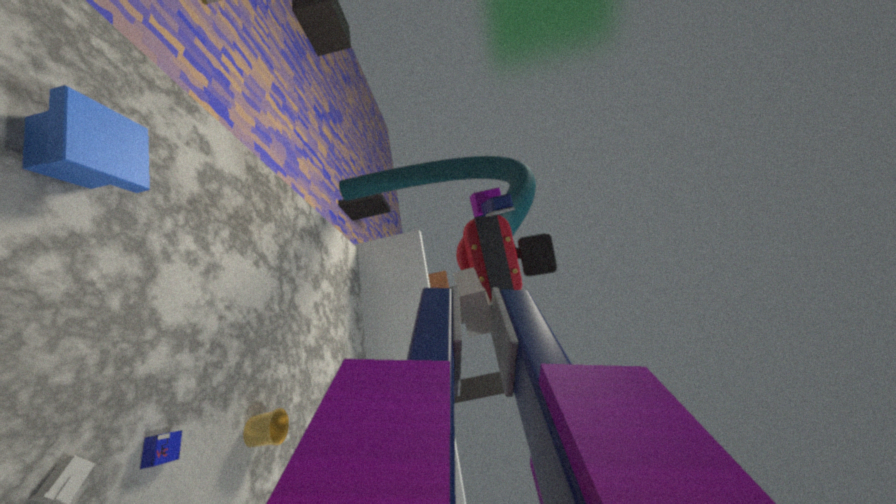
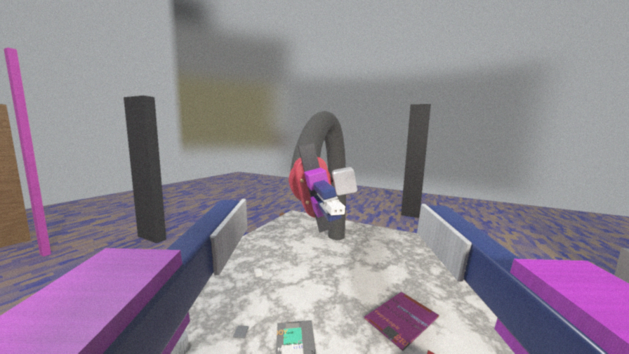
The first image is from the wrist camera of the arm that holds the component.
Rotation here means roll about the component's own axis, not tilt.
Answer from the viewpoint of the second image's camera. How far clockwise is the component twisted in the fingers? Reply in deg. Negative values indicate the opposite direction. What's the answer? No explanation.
15
